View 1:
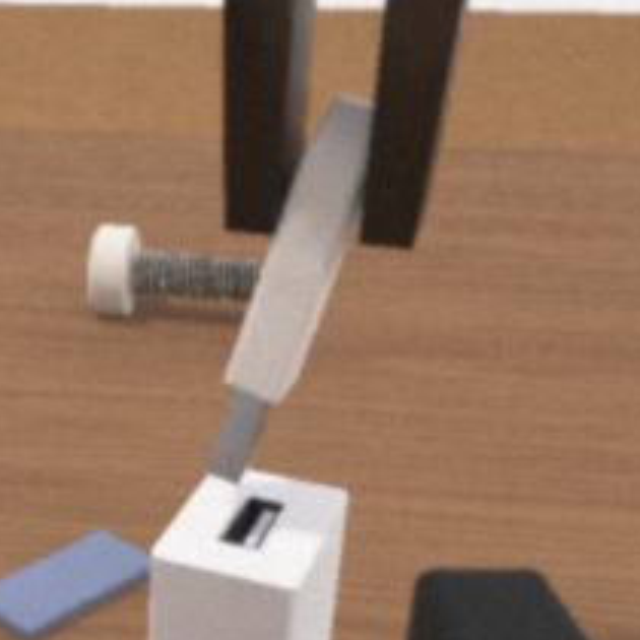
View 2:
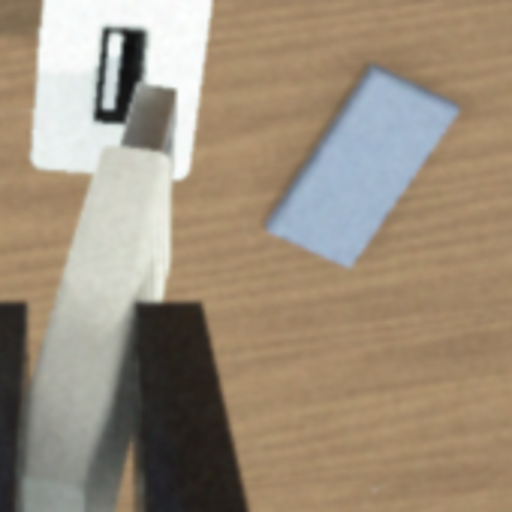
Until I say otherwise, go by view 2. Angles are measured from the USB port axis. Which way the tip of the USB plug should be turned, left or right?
It should be turned to the left.

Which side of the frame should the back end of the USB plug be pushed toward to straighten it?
Right

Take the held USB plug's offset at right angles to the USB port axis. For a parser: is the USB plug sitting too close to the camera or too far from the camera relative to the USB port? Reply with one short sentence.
It is too far from the camera.

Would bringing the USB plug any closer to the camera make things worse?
No

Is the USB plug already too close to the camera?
No

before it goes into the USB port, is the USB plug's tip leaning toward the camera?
yes

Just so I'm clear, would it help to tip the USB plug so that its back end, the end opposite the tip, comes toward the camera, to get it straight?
Yes

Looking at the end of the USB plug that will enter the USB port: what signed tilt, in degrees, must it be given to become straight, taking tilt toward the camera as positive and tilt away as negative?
-11°

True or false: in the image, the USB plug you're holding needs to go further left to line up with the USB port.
True

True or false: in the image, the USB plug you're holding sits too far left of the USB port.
False

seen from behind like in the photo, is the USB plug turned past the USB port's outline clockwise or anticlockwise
anticlockwise

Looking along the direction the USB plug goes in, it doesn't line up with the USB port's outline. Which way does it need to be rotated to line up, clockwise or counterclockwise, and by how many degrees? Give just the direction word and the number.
clockwise 5
